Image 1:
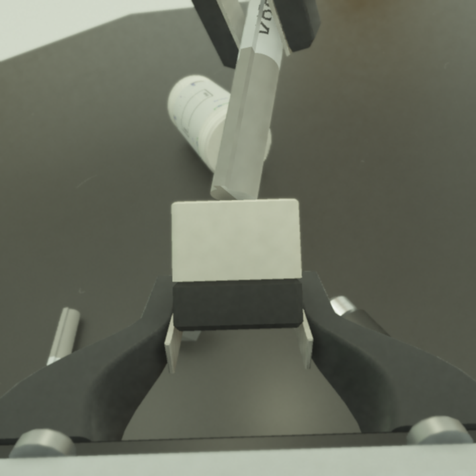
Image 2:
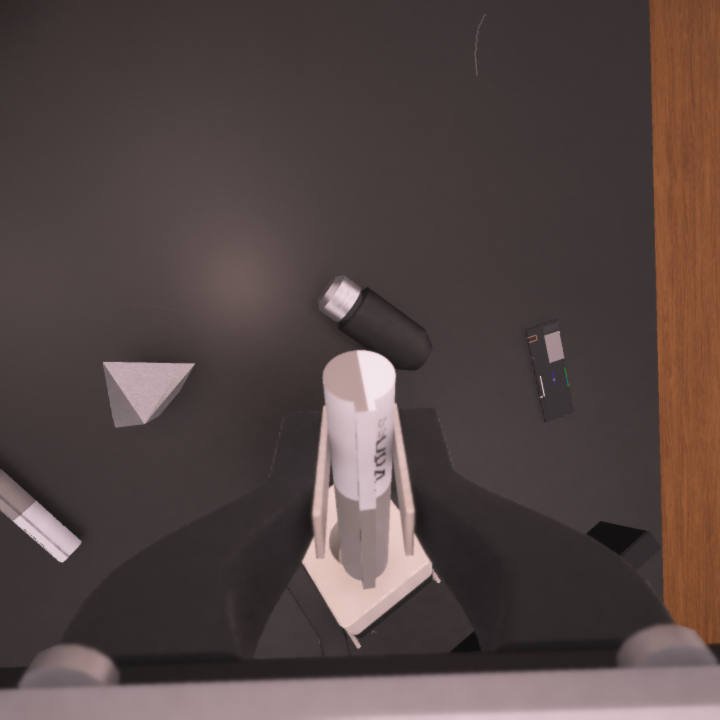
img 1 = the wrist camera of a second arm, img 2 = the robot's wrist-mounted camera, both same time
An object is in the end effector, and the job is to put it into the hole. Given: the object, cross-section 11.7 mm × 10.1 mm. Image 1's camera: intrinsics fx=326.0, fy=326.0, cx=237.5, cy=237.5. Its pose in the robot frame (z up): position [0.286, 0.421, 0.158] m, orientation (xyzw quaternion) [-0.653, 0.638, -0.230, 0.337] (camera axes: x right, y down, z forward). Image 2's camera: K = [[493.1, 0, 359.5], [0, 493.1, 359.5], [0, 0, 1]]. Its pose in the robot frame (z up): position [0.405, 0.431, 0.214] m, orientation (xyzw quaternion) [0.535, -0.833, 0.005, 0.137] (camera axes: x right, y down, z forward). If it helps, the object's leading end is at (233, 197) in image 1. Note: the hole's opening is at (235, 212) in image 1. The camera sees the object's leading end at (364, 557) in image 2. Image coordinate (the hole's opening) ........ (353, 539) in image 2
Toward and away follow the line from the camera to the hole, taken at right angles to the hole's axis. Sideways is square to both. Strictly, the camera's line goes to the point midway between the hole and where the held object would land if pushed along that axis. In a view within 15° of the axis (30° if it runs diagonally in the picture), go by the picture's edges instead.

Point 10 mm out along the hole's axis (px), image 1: (234, 169)
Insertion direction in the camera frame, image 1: [0.03, 1.00, -0.08]
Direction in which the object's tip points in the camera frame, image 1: [-0.17, 0.97, -0.19]
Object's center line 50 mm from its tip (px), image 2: (360, 404)
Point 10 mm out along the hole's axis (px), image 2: (347, 526)
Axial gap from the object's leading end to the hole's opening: 0.002 m
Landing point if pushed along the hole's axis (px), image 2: (366, 559)
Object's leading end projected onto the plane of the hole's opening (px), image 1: (233, 208)
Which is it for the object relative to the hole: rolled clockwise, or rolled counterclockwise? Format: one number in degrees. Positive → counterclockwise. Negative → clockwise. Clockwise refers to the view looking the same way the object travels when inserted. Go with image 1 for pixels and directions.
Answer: -26
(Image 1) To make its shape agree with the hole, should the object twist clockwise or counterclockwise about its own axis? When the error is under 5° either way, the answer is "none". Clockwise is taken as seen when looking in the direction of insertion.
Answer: Counterclockwise
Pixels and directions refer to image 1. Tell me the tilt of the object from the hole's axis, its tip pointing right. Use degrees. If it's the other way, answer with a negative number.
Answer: -12
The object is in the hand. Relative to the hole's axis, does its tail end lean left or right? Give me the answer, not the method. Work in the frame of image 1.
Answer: Right
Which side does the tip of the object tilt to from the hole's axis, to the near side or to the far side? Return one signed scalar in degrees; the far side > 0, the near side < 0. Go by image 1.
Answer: -6
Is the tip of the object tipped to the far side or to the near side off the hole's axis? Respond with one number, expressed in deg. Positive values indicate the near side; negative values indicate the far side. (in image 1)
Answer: +6
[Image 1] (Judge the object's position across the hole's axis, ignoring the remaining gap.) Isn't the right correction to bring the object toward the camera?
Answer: No
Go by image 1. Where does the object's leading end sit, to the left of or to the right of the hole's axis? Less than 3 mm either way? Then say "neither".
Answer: neither
